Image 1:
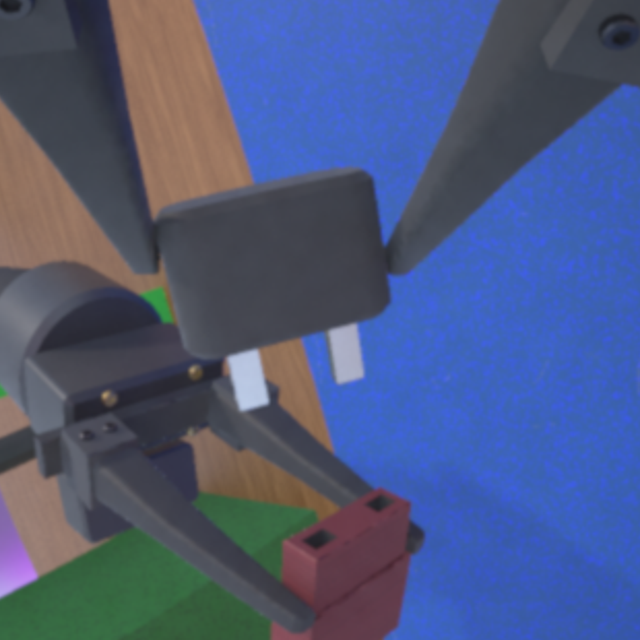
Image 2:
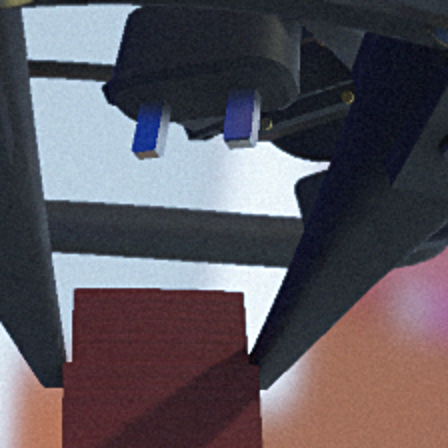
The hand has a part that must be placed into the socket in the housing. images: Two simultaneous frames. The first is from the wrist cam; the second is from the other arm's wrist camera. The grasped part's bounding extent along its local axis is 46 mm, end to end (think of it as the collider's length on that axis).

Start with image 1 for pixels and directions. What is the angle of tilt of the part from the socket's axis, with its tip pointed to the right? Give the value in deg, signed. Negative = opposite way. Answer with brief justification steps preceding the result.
Tip at (301, 392)
30 mm back along its center line: (276, 261)
If it were straight, that would be at (303, 257)
The difference has a component of 26.6 px to the left
At about 4.88 px/mm, that's 26.6 / 4.88 = 5.5 mm
Its tail end leans asin(5.5 / 30) = 11° that way, so its tip points to the right
Answer: 11

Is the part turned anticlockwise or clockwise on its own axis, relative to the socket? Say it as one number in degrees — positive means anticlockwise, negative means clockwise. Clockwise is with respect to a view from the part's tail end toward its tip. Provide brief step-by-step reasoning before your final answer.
Across its tip, its midline runs from (239, 409) to (361, 375)
Matched to the socket, that would run from (253, 420) to (343, 366)
So it's rolled about 30° clockwise
Answer: -30

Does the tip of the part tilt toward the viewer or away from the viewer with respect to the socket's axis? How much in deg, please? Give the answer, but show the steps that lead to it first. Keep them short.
If it were straight, the part would be seen about 67° from end-on
It's seen about 64° from end-on
Its tail end leans 67 - 64 = 3° toward the viewer, so its tip points away from the viewer
Answer: away, 3°

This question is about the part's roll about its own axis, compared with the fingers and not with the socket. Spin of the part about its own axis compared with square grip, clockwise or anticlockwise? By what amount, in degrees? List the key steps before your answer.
Across its tip, its midline runs from (239, 409) to (361, 375)
Square in the fingers, that would run from (238, 404) to (363, 379)
So it's rolled about 9° anticlockwise
Answer: anticlockwise, 9°
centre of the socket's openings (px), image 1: (351, 520)
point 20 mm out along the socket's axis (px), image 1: (357, 447)
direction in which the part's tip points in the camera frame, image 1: [0.21, 0.90, 0.38]
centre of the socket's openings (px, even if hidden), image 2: (157, 298)
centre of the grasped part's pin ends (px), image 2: (191, 149)
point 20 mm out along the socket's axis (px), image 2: (155, 219)
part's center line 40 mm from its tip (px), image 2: (209, 29)
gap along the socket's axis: 32.4 mm
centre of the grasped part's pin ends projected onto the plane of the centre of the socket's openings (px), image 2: (200, 276)
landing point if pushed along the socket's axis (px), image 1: (297, 514)

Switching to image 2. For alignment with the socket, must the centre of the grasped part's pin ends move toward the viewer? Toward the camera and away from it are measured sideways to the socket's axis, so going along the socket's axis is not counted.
no

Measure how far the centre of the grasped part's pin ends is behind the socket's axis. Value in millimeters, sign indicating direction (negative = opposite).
-9.7

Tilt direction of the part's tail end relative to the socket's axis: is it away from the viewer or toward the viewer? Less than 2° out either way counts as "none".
toward

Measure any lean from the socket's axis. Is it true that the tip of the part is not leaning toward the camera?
Yes
